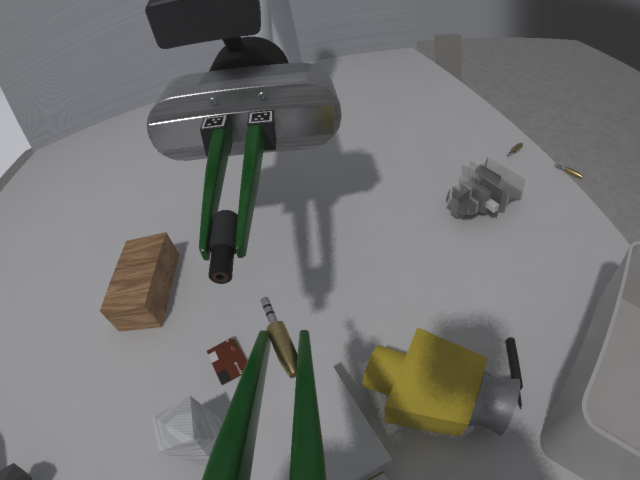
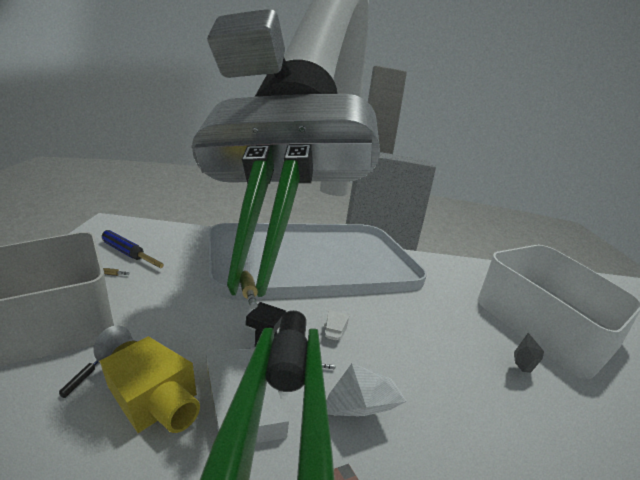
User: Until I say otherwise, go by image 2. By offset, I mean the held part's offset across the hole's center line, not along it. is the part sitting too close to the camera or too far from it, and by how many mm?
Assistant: too far from the camera, 5.7 mm
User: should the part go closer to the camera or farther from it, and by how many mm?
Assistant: closer to the camera, 5.7 mm
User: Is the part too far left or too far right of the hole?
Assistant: left
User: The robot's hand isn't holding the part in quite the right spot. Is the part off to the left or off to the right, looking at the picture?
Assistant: It's off to the left.
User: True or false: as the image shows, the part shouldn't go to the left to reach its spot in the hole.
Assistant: True
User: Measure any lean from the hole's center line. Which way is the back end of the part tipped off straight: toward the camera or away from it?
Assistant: The back end is tipped away from the camera.
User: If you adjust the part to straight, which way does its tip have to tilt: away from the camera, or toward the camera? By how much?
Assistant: Away from the camera, 5 degrees
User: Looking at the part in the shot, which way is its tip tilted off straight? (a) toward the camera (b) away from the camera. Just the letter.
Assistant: a
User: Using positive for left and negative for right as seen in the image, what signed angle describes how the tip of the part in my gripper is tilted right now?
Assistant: -17°
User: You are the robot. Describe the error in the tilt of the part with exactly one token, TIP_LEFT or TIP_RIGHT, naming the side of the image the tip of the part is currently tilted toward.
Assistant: TIP_RIGHT
